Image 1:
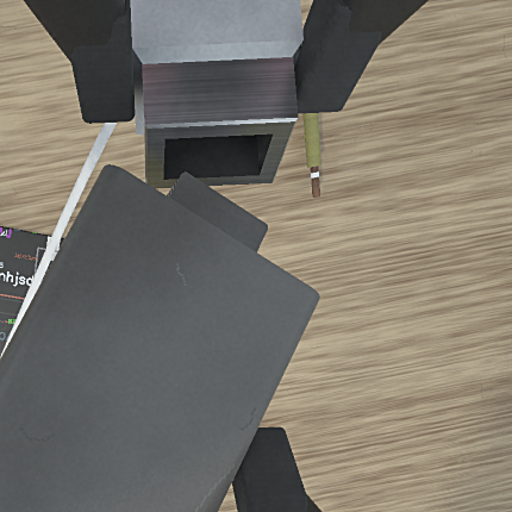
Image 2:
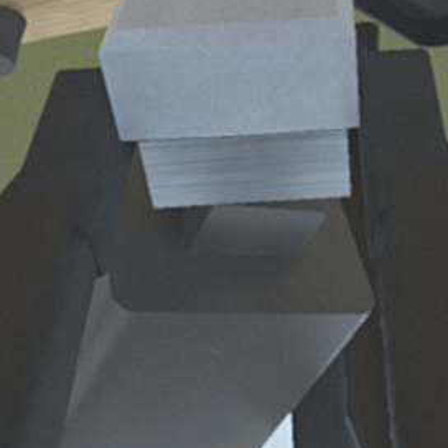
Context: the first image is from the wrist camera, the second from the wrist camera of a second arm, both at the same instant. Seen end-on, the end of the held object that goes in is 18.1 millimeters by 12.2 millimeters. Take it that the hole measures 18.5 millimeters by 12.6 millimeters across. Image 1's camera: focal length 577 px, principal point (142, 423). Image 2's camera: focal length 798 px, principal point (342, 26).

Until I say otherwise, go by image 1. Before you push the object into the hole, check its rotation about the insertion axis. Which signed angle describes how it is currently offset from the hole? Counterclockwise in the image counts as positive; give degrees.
-16°

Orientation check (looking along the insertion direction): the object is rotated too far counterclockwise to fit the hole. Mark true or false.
False

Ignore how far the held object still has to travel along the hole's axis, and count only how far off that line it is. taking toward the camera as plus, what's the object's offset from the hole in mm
-3.6 mm

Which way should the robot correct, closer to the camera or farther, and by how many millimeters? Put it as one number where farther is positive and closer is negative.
-3.6 mm

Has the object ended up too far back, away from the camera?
Yes

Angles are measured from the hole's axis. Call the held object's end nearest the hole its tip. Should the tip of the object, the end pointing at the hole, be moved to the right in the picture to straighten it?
No

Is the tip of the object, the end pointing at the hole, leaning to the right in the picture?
Yes

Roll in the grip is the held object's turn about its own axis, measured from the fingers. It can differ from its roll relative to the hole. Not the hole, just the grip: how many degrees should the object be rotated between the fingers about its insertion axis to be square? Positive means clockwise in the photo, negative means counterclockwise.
-16°

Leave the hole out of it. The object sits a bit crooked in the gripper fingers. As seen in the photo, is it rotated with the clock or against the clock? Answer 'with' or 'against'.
with
